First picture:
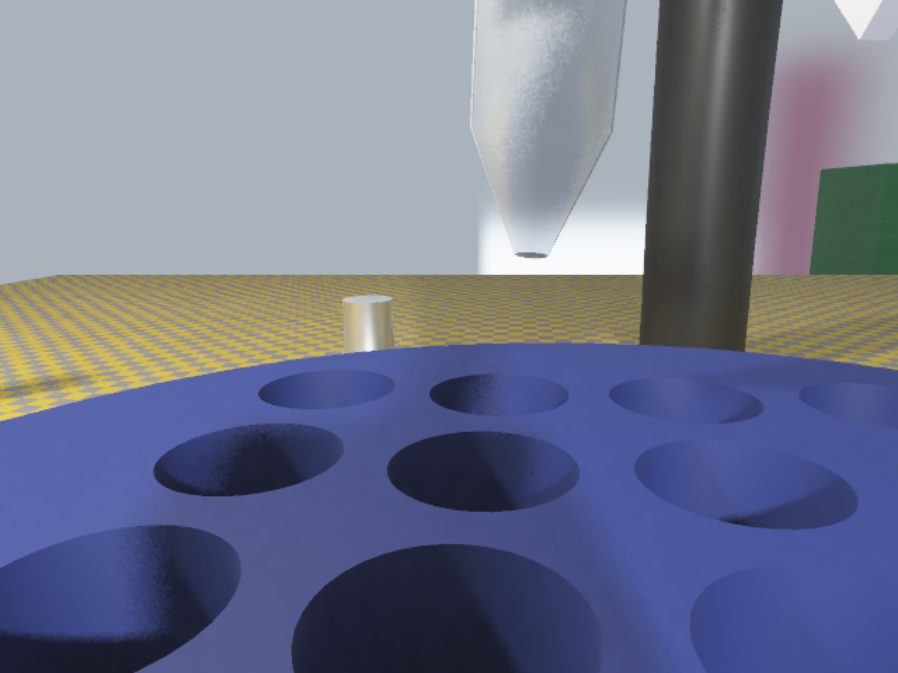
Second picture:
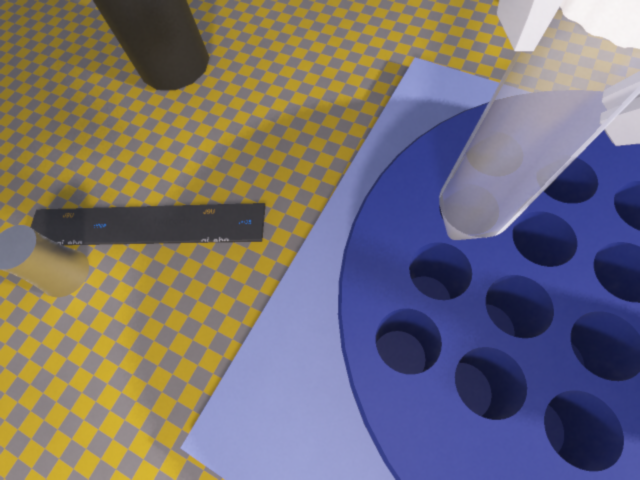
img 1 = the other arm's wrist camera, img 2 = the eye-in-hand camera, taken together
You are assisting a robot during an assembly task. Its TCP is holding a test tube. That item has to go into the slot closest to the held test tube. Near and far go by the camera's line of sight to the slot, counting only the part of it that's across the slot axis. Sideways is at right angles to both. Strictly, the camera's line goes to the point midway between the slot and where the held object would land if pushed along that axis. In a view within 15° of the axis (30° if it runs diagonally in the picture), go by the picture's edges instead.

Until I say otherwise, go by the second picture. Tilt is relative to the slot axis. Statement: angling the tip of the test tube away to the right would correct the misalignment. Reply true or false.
true

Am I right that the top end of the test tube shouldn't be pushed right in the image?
Yes

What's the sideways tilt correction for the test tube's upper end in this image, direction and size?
Left, 5°

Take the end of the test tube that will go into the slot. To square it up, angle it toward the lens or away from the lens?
Away from the lens

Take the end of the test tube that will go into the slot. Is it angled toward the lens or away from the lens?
Toward the lens

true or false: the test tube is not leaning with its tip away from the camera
true

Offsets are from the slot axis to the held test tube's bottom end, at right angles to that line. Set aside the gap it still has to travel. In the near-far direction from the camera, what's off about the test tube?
It's too far from the camera.

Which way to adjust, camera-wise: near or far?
Near.
